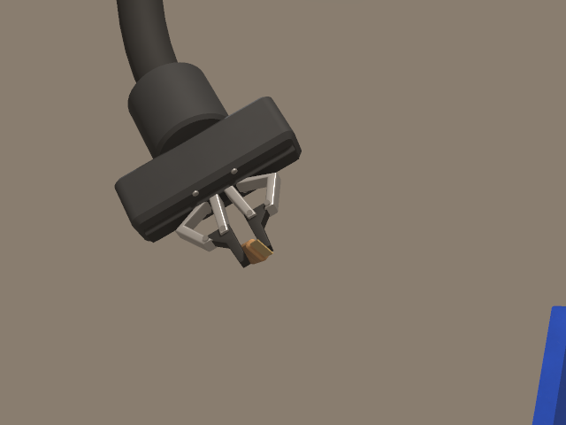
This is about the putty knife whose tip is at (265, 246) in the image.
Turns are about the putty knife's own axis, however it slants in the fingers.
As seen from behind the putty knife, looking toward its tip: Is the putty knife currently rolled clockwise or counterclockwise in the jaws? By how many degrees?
Clockwise, 19.2°
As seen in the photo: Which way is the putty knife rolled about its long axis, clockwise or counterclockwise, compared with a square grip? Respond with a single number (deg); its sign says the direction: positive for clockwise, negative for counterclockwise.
-19.2
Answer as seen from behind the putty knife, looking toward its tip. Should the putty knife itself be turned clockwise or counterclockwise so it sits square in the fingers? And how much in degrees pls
Counterclockwise, 19.2°
